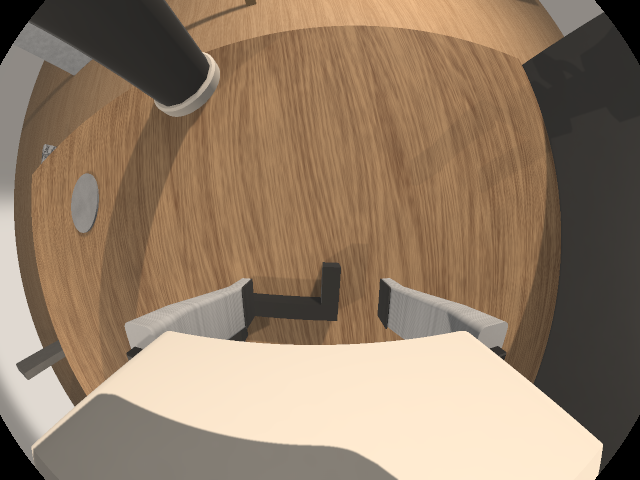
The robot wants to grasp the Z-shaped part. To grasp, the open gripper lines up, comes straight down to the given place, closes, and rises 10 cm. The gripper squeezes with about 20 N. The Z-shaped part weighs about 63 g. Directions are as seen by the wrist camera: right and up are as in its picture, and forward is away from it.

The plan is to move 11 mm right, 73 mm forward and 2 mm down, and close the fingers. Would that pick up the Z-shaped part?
No
